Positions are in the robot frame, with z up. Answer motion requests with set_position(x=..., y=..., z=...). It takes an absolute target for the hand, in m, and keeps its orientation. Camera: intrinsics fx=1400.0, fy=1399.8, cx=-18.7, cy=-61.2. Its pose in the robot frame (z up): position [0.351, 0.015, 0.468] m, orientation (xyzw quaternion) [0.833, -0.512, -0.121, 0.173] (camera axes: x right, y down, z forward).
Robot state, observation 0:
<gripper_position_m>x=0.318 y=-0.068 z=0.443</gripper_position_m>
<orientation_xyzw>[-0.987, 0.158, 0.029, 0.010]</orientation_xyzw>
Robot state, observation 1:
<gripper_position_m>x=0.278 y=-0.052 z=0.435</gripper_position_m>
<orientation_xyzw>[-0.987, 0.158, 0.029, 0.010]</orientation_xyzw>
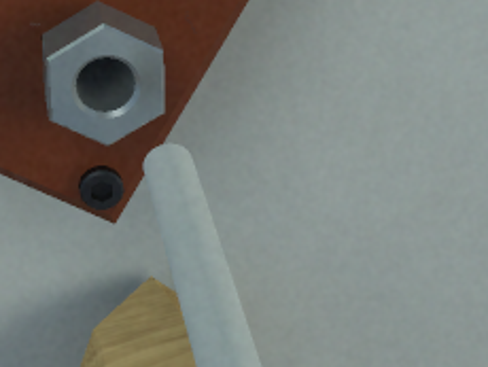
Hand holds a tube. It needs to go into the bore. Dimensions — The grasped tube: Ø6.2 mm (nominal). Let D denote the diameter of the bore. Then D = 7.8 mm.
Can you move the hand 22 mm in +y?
set_position(x=0.278, y=-0.030, z=0.435)
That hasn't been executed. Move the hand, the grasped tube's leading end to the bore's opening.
set_position(x=0.278, y=-0.044, z=0.423)
